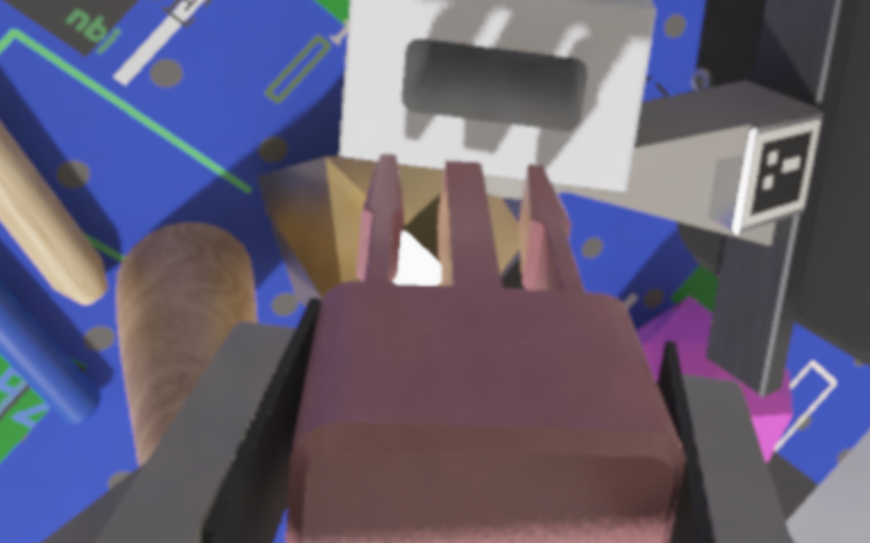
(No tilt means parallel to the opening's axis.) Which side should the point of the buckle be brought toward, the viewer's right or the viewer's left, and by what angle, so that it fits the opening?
The viewer's right, 8.0°

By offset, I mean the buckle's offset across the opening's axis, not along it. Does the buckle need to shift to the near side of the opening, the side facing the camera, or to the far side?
near

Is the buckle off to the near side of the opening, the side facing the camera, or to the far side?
far

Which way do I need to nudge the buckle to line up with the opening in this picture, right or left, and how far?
Right, 0.8 mm

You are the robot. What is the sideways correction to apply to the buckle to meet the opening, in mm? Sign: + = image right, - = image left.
+0.8 mm
